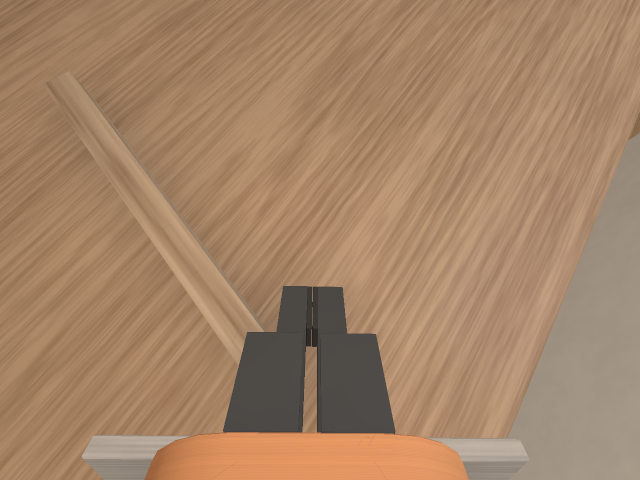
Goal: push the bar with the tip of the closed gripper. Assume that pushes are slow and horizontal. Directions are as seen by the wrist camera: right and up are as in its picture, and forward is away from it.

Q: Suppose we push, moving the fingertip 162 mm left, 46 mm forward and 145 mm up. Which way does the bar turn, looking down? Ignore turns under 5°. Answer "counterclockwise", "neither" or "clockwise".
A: neither

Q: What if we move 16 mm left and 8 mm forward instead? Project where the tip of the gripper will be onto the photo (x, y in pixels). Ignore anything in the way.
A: (283, 292)

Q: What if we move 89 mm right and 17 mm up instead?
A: (487, 262)
